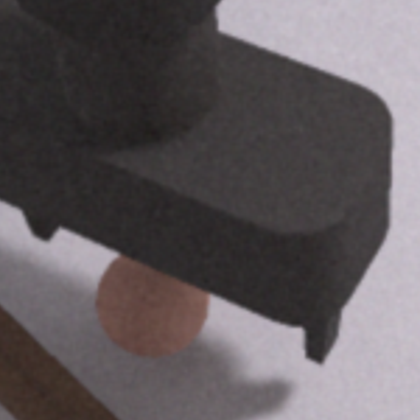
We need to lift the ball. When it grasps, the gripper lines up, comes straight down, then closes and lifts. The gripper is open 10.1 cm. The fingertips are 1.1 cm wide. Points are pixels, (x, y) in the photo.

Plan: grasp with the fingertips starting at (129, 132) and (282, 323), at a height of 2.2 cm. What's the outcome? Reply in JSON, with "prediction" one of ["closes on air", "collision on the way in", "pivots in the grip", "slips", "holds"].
{"prediction": "closes on air"}
